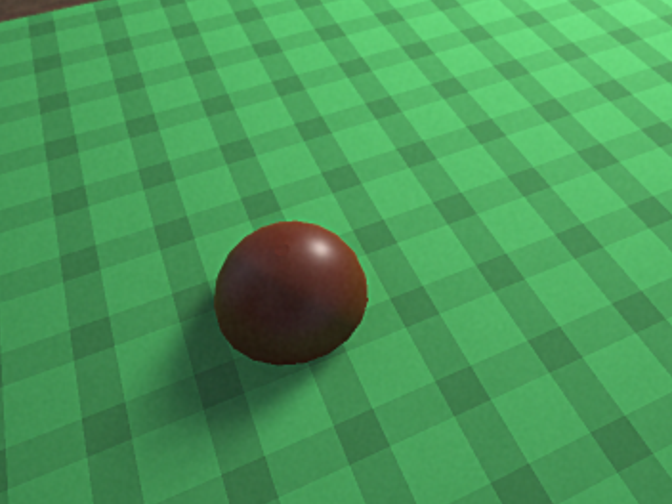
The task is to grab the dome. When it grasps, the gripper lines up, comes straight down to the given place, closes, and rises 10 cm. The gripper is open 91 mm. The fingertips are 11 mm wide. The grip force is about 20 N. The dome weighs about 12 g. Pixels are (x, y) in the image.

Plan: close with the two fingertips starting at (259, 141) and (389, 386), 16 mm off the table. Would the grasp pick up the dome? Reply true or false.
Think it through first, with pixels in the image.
Way in: clear.
The fingers overlap it by 5 mm from their tips.
They meet a corner or a slope.
That's too steep for friction to hold.
Answer: false
